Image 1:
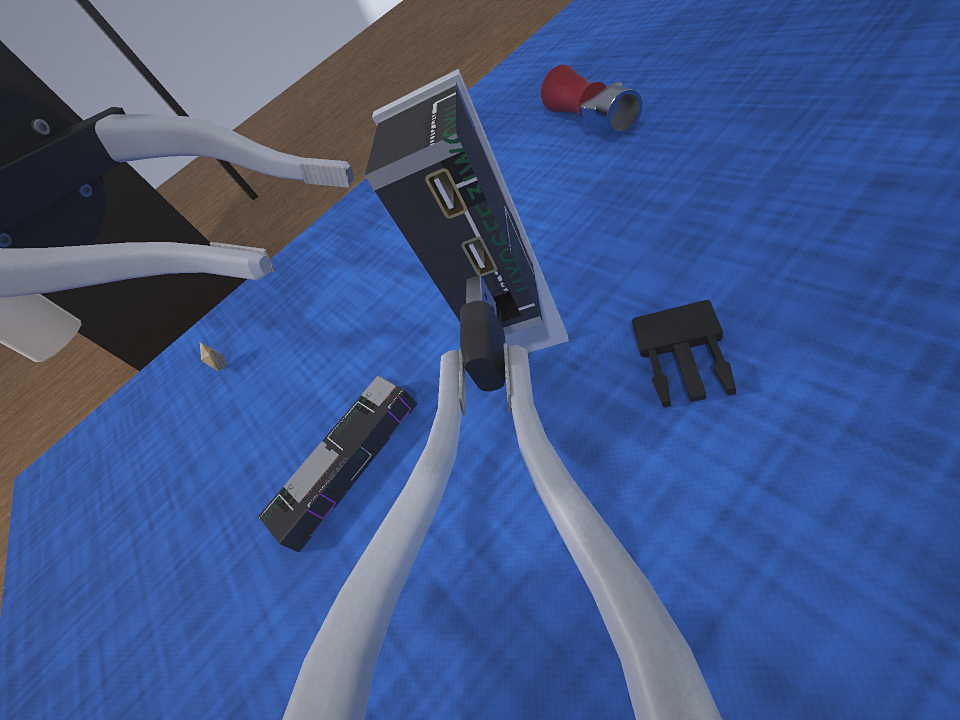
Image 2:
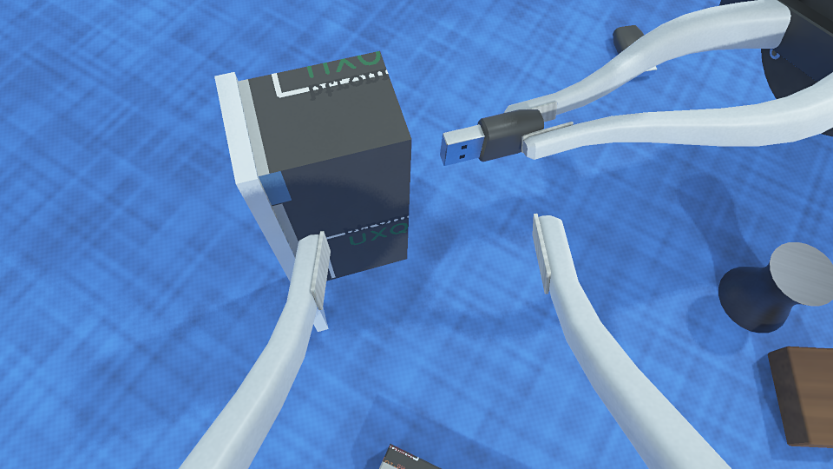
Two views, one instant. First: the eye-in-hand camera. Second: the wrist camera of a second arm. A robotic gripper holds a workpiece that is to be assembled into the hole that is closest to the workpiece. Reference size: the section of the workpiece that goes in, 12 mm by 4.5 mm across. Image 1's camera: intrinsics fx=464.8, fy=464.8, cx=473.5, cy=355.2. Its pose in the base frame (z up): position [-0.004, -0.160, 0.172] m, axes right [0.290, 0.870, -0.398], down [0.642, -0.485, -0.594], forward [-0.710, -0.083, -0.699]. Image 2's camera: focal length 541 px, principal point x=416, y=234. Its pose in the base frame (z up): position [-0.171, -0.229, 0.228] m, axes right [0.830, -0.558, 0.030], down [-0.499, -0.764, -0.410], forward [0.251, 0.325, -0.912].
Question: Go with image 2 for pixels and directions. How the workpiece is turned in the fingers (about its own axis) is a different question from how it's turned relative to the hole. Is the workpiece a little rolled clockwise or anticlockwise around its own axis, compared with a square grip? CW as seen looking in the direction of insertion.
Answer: Anticlockwise
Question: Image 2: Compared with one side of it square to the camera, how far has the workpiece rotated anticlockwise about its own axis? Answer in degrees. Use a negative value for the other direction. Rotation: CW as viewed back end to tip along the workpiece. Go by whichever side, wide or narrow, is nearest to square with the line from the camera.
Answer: -30.9
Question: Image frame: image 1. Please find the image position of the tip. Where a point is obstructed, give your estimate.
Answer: x=481, y=291
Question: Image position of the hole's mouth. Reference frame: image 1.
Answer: x=479, y=257
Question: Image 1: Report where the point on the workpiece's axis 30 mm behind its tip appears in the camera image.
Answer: x=485, y=373
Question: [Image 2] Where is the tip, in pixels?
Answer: x=443, y=150
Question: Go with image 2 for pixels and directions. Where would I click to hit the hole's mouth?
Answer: x=392, y=162
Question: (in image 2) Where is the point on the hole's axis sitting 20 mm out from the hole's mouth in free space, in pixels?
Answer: x=455, y=147
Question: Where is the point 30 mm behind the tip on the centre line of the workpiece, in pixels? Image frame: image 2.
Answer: x=534, y=128
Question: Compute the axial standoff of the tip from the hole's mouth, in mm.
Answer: 16.1 mm
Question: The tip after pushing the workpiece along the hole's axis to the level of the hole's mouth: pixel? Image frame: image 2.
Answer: x=392, y=162
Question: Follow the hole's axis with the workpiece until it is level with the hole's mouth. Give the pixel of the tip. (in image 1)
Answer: x=479, y=256
